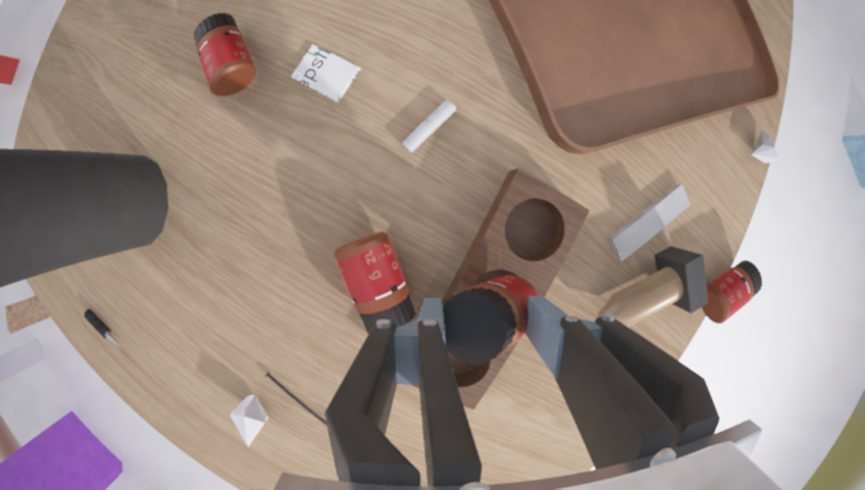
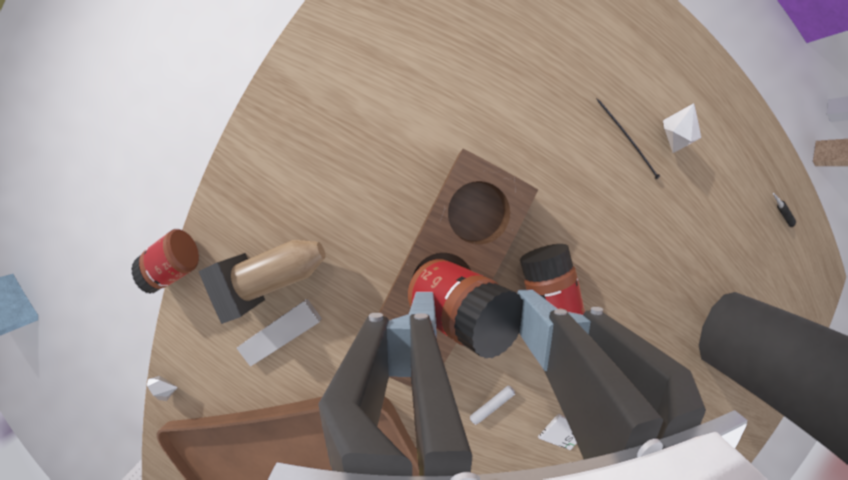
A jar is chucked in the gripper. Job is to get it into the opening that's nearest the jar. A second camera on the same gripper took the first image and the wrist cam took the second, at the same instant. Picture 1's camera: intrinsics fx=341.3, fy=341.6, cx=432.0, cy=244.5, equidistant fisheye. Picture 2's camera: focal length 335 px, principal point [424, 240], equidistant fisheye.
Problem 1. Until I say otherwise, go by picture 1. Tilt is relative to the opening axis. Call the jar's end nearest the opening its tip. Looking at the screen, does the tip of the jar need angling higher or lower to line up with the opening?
Higher
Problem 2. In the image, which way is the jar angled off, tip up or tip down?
Tip down
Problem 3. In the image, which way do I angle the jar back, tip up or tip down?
Tip up
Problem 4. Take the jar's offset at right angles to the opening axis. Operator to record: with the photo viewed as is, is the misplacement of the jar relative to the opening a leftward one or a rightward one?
Rightward
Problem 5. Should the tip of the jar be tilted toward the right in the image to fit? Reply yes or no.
no
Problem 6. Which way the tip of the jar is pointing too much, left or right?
It points too much to the right.
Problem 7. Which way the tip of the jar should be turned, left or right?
It should be turned to the left.
